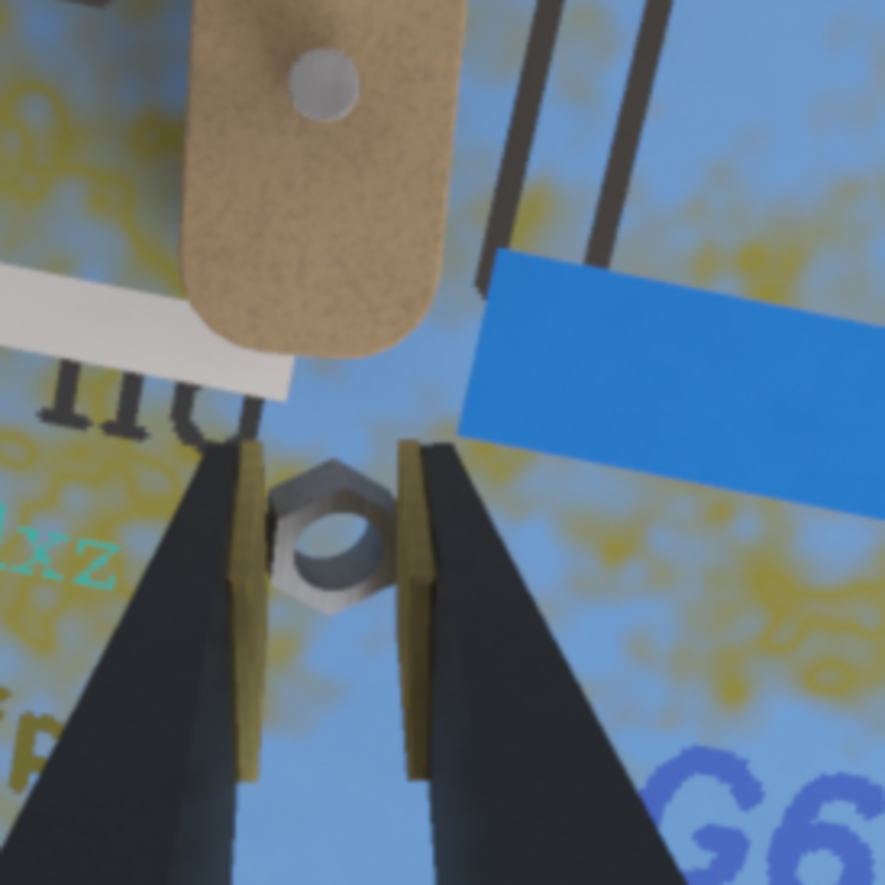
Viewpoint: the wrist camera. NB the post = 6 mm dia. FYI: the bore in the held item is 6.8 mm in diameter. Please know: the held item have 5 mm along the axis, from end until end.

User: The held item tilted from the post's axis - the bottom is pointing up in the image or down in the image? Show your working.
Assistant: Bottom at [325, 519]
10 mm back along its center line: [350, 587]
If it were straight, that would be at [325, 553]
The difference has a component of 35.5 px down in the image
At about 13.37 px/mm, that's 35.5 / 13.37 = 2.7 mm
Its top leans asin(2.7 / 10) = 16° that way, so its bottom points up in the image
Answer: up
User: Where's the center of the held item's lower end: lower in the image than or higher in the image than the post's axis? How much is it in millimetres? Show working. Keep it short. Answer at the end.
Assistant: Bottom at [325, 519], post at [324, 85]
Gap along the axis ≈ 17.8 mm
Pushed straight on, it lands at [325, 470]
Its miss has a component of 384.9 px down in the image
Scale that way ≈ 11.89 px/mm
Offset = 384.9 / 11.89 = 32.4 mm
Answer: lower, 32.4 mm
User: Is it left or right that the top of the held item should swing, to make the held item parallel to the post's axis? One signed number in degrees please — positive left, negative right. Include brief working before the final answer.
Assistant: Bottom at [325, 519]
10 mm back along its center line: [350, 587]
If it were straight, that would be at [325, 553]
The difference has a component of 25.7 px right
At about 13.89 px/mm, that's 25.7 / 13.89 = 1.9 mm
Its top leans asin(1.9 / 10) = 11° that way, so its bottom points left
Answer: 11
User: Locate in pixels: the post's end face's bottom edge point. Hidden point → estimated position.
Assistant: [324, 121]
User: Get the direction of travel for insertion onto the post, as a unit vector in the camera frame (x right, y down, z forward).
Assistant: [0.00, -0.27, 0.96]
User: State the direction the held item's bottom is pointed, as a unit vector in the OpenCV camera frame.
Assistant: [-0.19, -0.51, 0.84]
